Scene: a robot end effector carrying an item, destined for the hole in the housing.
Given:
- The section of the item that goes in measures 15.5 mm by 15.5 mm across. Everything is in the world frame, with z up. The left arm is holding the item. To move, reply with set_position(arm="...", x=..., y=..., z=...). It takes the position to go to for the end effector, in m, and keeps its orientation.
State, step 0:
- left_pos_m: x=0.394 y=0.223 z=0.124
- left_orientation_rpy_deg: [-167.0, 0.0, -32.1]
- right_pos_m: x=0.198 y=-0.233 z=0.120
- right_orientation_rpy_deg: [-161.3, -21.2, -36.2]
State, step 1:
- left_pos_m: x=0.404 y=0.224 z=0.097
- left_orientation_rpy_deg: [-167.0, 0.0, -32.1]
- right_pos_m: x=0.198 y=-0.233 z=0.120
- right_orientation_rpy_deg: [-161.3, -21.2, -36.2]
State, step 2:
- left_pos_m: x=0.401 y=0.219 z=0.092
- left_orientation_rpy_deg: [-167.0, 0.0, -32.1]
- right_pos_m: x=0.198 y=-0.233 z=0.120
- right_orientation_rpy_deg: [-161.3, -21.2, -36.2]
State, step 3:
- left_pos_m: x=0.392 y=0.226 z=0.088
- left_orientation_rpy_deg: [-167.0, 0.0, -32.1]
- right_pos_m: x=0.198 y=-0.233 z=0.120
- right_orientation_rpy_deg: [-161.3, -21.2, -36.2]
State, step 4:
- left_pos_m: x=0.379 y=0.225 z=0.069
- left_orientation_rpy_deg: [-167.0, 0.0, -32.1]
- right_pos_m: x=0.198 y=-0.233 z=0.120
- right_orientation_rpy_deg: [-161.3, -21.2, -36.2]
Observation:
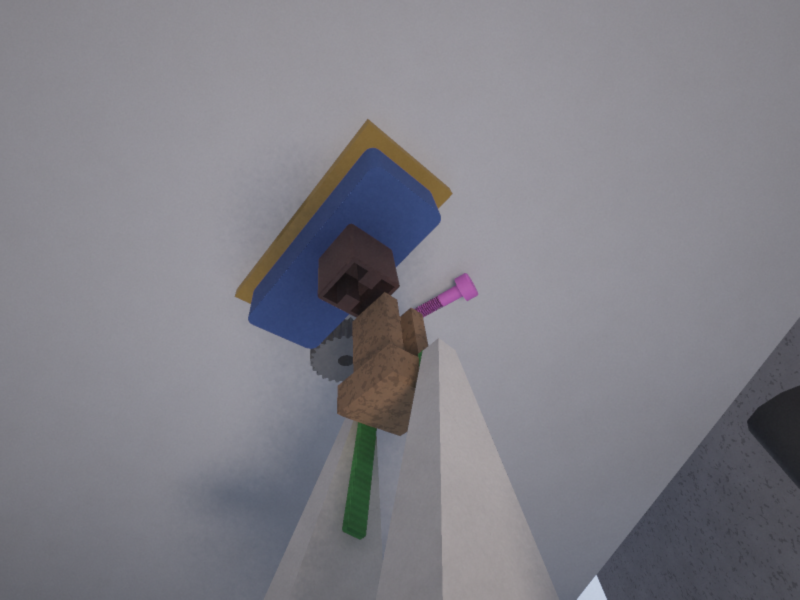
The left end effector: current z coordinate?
0.069
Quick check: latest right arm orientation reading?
[-161.3, -21.2, -36.2]
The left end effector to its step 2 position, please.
set_position(arm="left", x=0.401, y=0.219, z=0.092)
